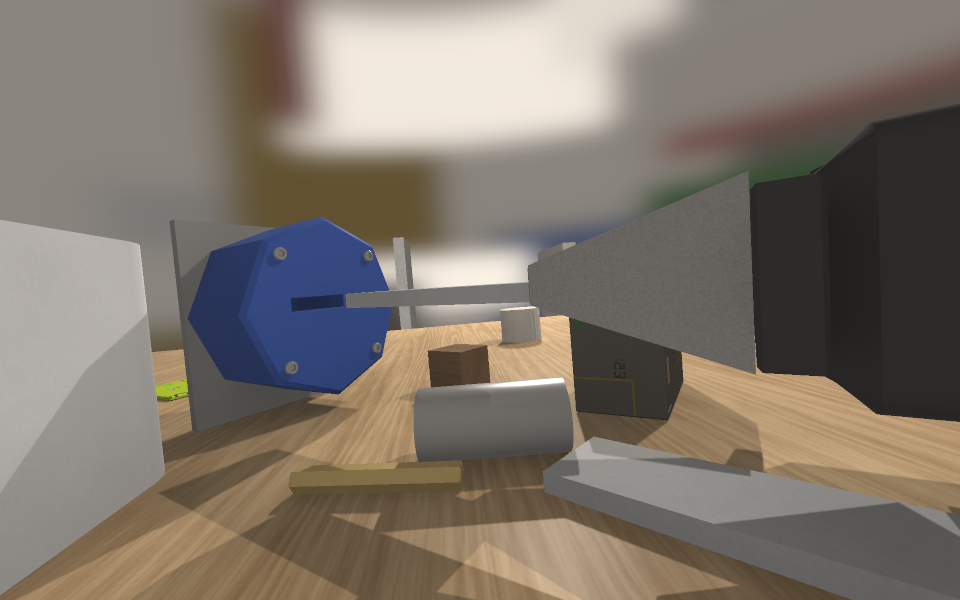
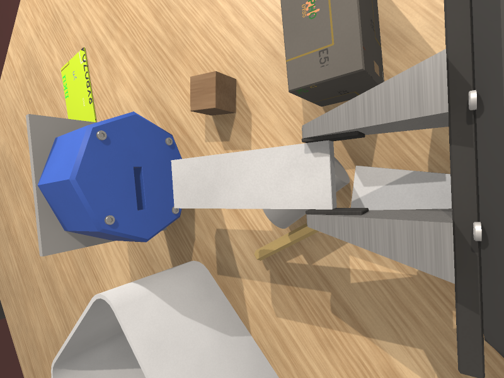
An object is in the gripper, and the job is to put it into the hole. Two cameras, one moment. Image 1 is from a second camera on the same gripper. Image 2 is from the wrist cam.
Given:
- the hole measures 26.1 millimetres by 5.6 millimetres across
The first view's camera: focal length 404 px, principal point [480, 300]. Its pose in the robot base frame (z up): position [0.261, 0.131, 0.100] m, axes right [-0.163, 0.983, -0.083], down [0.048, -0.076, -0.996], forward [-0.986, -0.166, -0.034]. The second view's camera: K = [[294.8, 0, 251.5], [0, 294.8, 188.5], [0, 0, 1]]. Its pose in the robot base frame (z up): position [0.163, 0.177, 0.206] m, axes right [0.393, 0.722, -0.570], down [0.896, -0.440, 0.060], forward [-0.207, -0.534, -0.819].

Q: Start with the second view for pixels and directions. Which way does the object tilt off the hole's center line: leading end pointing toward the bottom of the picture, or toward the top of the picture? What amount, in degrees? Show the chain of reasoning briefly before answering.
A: Leading end at [176, 184]
50 mm back along its center line: [252, 179]
If it were straight, that would be at [251, 175]
The difference has a component of 4.5 px toward the bottom of the picture
At about 2.24 px/mm, that's 4.5 / 2.24 = 2.0 mm
Its back end leans asin(2.0 / 50) = 2° that way, so its leading end points toward the top of the picture
Final answer: 2° up

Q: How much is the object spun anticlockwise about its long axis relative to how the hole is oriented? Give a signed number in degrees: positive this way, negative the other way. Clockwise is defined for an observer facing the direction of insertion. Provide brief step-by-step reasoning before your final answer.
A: Across its leading end, its midline runs from [174, 160] to [177, 207]
Matched to the hole, that would run from [174, 160] to [177, 207]
So it's rolled about 0°
Final answer: 0

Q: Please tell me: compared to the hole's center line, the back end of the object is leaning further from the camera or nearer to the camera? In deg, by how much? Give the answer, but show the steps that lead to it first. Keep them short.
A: If it were straight, the object would be seen about 41° from end-on
It's seen about 42° from end-on
Its back end leans 42 - 41 = 1° further from the camera, so its leading end points nearer to the camera
Final answer: 1° further
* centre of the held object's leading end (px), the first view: [372, 298]
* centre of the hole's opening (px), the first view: [319, 302]
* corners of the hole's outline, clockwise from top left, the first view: [290, 298], [342, 294], [344, 306], [292, 312]
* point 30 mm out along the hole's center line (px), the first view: [367, 298]
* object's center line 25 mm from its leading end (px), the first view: [420, 296]
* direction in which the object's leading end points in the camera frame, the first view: [-0.83, 0.03, 0.56]
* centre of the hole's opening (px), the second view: [139, 188]
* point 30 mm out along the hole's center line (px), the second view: [172, 184]
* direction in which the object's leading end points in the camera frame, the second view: [-0.83, 0.03, 0.56]
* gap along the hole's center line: 32.8 mm
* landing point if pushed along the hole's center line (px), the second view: [139, 188]
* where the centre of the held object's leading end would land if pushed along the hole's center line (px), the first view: [319, 302]
